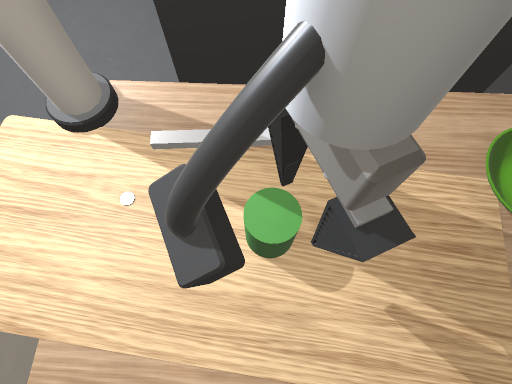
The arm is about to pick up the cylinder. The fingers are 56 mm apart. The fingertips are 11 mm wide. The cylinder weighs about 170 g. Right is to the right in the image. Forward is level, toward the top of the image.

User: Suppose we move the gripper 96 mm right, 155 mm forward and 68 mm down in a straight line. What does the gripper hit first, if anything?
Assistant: Nothing
